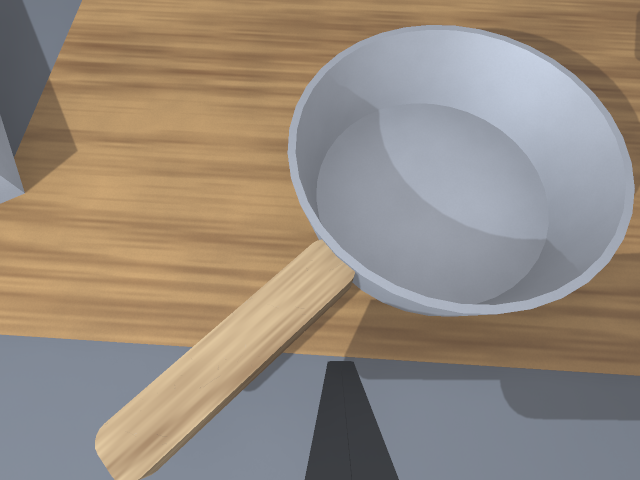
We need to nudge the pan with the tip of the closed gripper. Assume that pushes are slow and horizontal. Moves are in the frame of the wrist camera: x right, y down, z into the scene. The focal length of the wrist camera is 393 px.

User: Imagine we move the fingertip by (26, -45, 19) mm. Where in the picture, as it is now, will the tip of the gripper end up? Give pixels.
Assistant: (392, 259)

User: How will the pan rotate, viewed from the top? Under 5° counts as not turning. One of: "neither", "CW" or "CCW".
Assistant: neither
